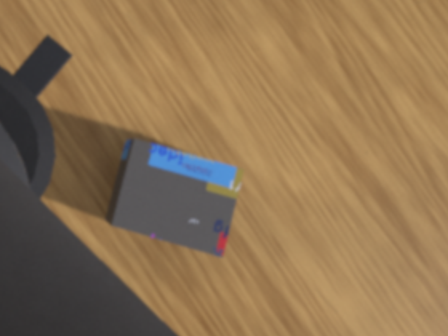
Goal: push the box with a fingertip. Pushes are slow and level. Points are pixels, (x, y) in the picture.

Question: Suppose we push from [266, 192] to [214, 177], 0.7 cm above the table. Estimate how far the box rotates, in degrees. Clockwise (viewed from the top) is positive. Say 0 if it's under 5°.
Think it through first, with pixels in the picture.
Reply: In the picture, it goes mostly left.
The center of mass is at [172, 195].
The push's line passes above the center of mass.
Pushing left, above the center of mass, turns it counterclockwise.
Answer: -14
